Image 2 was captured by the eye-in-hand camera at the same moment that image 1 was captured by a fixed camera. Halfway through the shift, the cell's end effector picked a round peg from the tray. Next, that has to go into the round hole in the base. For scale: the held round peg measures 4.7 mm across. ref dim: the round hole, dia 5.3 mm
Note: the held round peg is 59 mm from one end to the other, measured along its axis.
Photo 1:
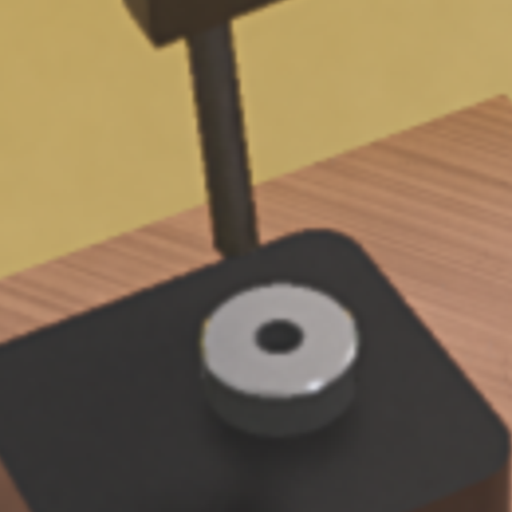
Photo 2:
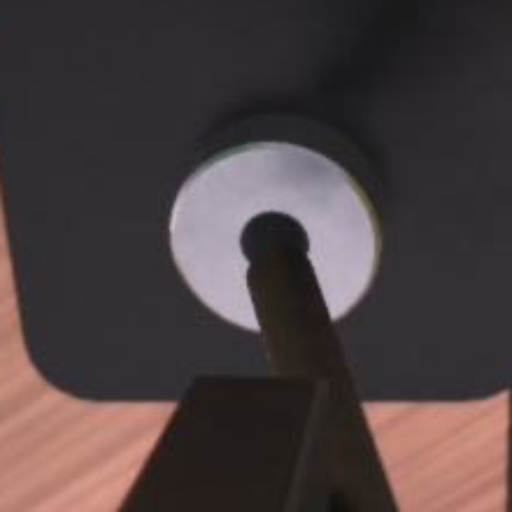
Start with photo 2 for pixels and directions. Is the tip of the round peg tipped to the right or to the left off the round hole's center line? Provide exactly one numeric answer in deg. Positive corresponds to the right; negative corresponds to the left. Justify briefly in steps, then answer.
Tip at (279, 272)
20 mm back along its center line: (326, 421)
If it were straight, that would be at (239, 415)
The difference has a component of 85.4 px to the right
At about 16.49 px/mm, that's 85.4 / 16.49 = 5.2 mm
Its back end leans asin(5.2 / 20) = 15° that way, so its tip points to the left
=> -15

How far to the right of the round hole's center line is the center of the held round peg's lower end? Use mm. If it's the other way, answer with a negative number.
0.9

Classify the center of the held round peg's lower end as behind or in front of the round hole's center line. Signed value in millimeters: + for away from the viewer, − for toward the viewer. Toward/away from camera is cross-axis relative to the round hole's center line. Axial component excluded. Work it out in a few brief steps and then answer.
Photo 2: tip at (279, 272), round hole at (274, 243)
Photo 1: tip at (237, 249), round hole at (278, 336)
Let g be the gap along the axis, d the offset away from photo 2's camera, and s the offset to the right in photo 2
s ≈ 0.9 mm
In photo 2 it looks 1.9 mm out along the axis: 0.43 g + 0.9 d - 0.01 s = 1.9
In photo 1 it looks 8.8 mm out along the axis: 0.72 g + 0.09 d + 0.69 s = 8.8
Solving: g = 11.8 mm, d = -3.5 mm
=> -3.5

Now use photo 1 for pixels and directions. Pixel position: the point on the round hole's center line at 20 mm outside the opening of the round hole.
(272, 190)

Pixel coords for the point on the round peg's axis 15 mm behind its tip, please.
(219, 115)

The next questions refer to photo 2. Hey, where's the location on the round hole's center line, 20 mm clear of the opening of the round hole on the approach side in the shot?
(238, 368)

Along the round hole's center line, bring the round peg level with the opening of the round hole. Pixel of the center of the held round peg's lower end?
(298, 203)

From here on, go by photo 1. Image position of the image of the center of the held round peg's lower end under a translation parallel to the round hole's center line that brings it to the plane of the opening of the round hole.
(242, 335)

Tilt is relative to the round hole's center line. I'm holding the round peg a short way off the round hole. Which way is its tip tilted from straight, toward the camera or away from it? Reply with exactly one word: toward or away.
toward

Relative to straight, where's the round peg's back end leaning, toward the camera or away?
It's leaning away from the camera.
